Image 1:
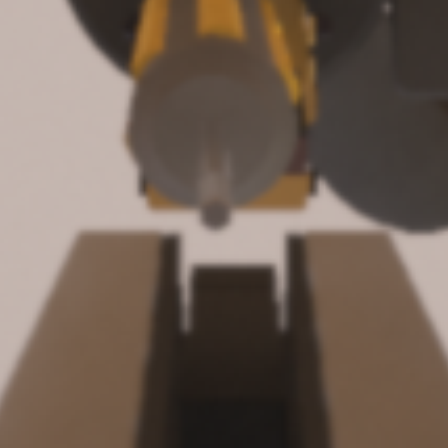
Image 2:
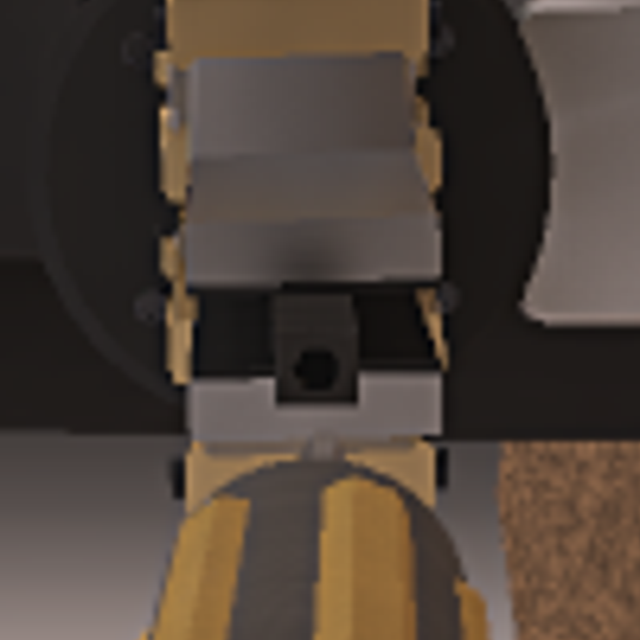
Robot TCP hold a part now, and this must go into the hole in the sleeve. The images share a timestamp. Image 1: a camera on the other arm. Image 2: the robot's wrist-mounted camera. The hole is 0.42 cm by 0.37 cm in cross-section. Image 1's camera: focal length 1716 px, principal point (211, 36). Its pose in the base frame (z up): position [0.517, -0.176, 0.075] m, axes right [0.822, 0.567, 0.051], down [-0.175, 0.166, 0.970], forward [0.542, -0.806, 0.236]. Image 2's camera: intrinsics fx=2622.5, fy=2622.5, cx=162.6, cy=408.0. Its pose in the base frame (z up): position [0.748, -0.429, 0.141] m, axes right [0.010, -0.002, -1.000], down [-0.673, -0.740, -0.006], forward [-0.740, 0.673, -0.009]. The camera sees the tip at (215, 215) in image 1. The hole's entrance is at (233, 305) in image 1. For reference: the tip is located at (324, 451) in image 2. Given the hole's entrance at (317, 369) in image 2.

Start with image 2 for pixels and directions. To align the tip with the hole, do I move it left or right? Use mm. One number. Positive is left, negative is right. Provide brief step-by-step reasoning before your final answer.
Tip at (324, 451), hole at (317, 369)
Gap along the axis ≈ 23.2 mm
Pushed straight in, it lands at (316, 387)
Its miss has a component of 0.7 px left
Scale that way ≈ 11.82 px/mm
Offset = 0.7 / 11.82 = 0.1 mm
=> -0.1

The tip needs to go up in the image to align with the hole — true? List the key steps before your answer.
Tip at (324, 451), hole at (317, 369)
Gap along the axis ≈ 23.2 mm
Pushed straight in, it lands at (316, 387)
Its miss has a component of 18.1 px down in the image
Scale that way ≈ 11.56 px/mm
Offset = 18.1 / 11.56 = 1.6 mm
=> yes

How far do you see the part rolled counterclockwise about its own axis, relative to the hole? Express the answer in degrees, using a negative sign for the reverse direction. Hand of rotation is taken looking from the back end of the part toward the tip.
0

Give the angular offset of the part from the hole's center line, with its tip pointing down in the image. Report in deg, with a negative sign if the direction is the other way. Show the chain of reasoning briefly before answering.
Tip at (324, 451)
30 mm back along its center line: (316, 568)
If it were straight, that would be at (337, 558)
The difference has a component of 10.0 px down in the image
At about 14.83 px/mm, that's 10.0 / 14.83 = 0.7 mm
Its back end leans asin(0.7 / 30) = 1° that way, so its tip points up in the image
=> -1
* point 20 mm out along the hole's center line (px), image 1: (233, 225)
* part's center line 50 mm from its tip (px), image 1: (210, 107)
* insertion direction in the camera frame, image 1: [-0.01, 0.20, -0.98]
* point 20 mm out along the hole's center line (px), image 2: (324, 421)
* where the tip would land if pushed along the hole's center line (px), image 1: (212, 307)
